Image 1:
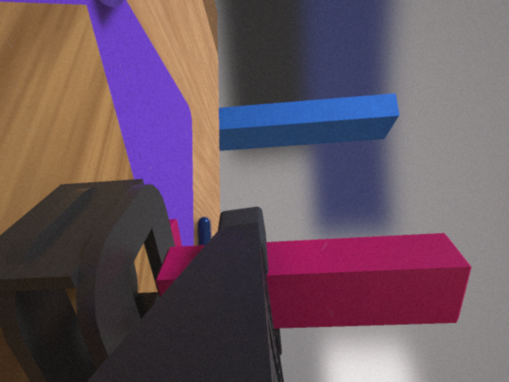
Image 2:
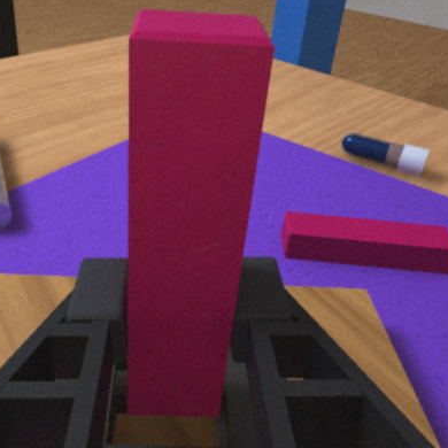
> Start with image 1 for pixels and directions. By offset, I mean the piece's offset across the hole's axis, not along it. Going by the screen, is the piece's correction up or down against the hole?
The correction is up on the screen.
